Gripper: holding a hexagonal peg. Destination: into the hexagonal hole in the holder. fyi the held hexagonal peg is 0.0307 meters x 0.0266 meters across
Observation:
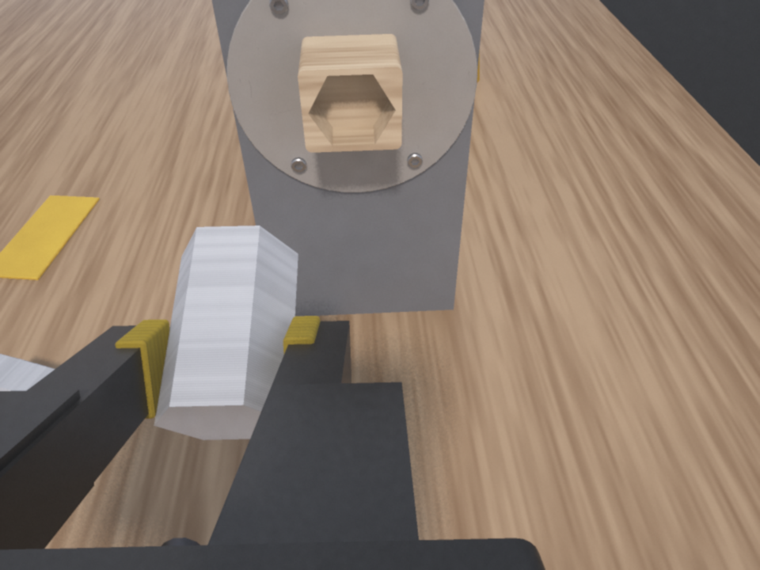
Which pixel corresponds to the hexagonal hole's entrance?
x=352, y=111
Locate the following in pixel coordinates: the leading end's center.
x=239, y=255
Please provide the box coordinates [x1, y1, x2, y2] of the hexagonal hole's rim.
[310, 74, 393, 146]
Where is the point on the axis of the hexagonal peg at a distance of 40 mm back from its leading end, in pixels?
x=224, y=402
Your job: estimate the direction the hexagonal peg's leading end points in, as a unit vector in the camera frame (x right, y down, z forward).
[-0.02, -0.87, 0.49]
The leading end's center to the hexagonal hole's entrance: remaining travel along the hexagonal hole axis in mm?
74.6 mm
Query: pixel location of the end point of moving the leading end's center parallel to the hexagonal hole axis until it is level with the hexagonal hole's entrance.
x=265, y=119
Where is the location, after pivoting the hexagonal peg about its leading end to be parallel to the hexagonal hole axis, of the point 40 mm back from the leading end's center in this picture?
x=216, y=375
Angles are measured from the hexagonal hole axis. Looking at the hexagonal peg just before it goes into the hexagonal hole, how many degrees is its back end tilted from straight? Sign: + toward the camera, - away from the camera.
-18°
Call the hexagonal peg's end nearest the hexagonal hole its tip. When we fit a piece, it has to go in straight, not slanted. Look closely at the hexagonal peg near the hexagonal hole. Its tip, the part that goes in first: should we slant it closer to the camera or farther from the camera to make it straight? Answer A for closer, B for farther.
B
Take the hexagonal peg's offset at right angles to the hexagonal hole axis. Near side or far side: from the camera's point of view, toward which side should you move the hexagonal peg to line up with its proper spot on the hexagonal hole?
Near side
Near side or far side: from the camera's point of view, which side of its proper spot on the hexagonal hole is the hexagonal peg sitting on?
Far side
